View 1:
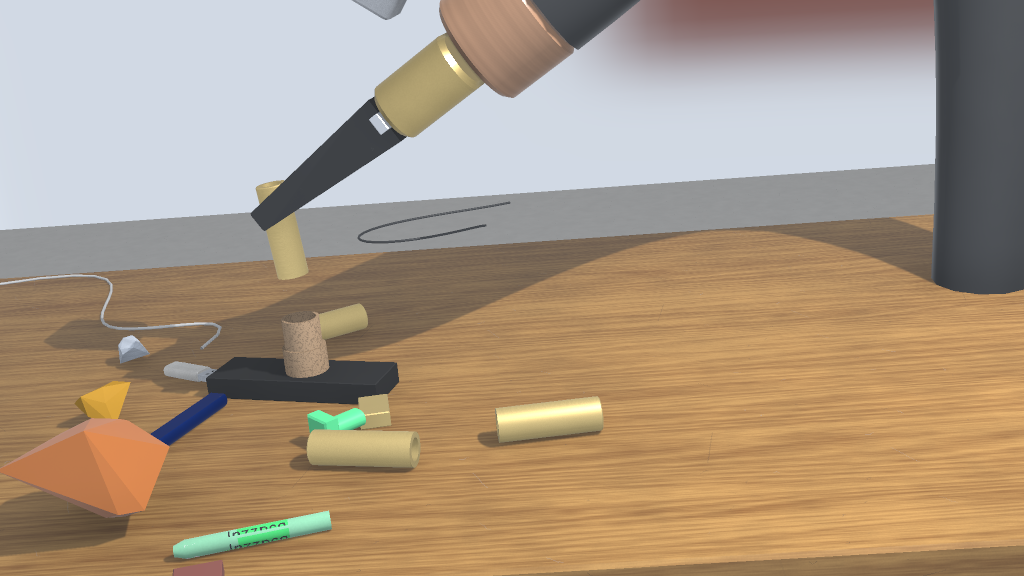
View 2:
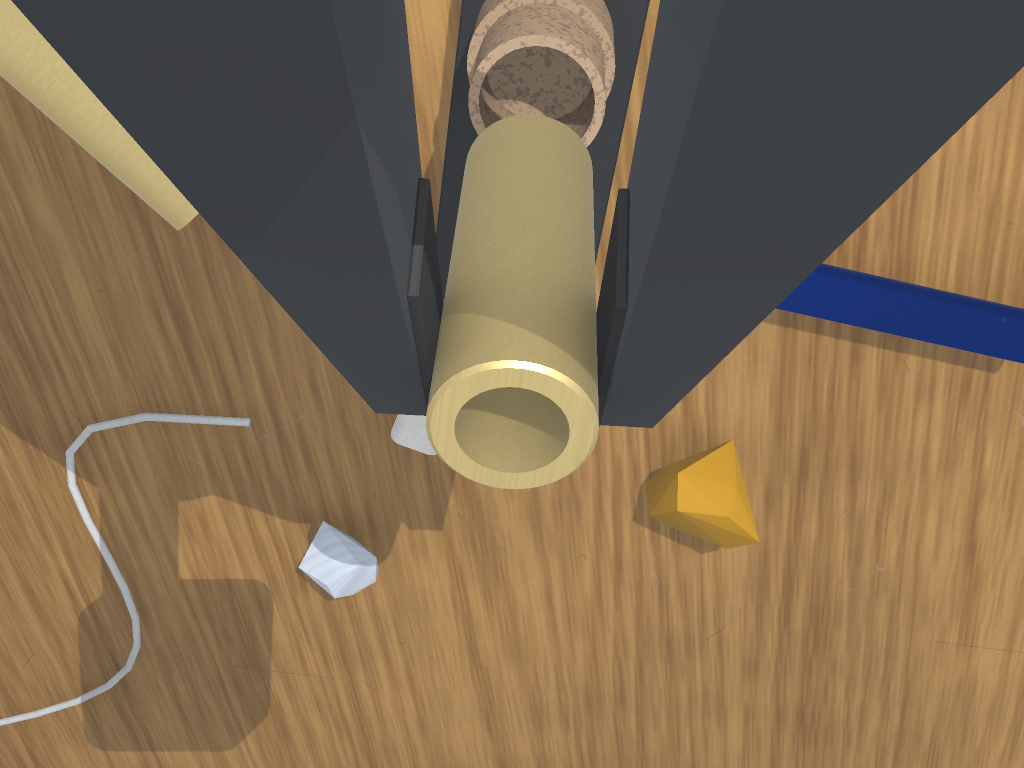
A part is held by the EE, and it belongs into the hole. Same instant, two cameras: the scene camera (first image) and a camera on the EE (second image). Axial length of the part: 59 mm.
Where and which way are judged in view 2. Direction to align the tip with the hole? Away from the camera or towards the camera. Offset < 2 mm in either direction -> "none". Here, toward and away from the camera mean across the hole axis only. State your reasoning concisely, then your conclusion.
View 2: tip at (528, 173), hole at (536, 103)
View 1: tip at (293, 274), hole at (300, 317)
Let g be the gap along the axis, d the offset away from view 2's camera, and s the offset to the right in view 2
s ≈ 0.0 mm
In view 2 it looks 10.4 mm out along the axis: 0.35 g + 0.94 d = 10.4
In view 1 it looks 27.5 mm out along the axis: 0.95 g + 0.14 d - 0.28 s = 27.5
Solving: g = 28.9 mm, d = 0.3 mm
Answer: none

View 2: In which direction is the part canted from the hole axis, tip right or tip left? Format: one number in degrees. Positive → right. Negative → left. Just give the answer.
-1

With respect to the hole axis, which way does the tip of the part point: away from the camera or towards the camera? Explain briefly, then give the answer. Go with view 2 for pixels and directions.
Tip at (528, 173)
50 mm back along its center line: (515, 379)
If it were straight, that would be at (508, 348)
The difference has a component of 31.2 px away from the camera
At about 7.03 px/mm, that's 31.2 / 7.03 = 4.4 mm
Its rear end leans asin(4.4 / 50) = 5° that way, so its tip points towards the camera
Answer: towards
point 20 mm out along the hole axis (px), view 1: (295, 287)
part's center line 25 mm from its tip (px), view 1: (284, 237)
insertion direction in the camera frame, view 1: [0.08, 0.95, 0.31]
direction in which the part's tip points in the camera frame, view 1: [0.17, 0.94, 0.30]
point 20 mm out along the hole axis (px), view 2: (531, 148)
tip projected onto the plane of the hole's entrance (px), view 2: (536, 105)
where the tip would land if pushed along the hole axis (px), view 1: (299, 317)

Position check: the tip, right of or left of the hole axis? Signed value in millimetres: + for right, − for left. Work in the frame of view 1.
-0.3
